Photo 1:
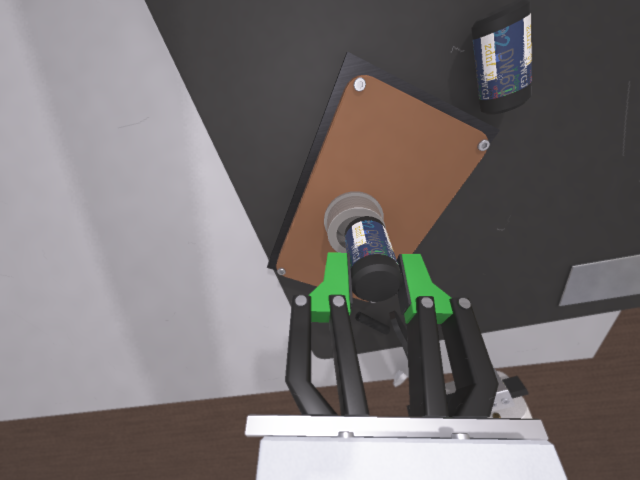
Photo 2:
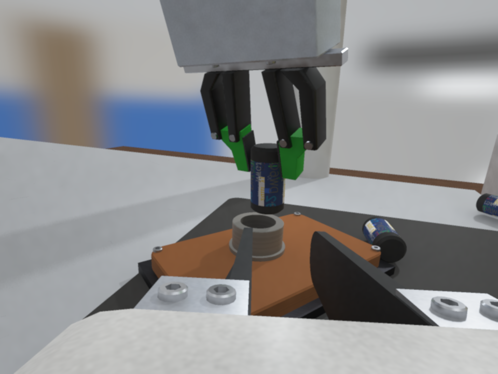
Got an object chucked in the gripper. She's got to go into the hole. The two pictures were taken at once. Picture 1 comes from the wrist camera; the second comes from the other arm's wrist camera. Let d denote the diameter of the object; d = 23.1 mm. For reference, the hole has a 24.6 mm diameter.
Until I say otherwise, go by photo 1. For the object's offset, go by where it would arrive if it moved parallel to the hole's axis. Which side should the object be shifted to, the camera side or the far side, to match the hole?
The far side, 5 mm.
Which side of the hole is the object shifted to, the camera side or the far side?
The camera side, 5 mm.
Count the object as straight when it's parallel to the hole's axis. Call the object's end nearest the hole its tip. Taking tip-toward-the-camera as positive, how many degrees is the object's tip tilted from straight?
3 degrees
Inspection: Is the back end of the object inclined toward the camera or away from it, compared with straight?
The back end is inclined 3° away from the camera.
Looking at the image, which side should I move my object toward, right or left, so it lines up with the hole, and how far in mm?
Left, 5 mm
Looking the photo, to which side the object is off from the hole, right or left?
Right
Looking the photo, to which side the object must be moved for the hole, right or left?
Left
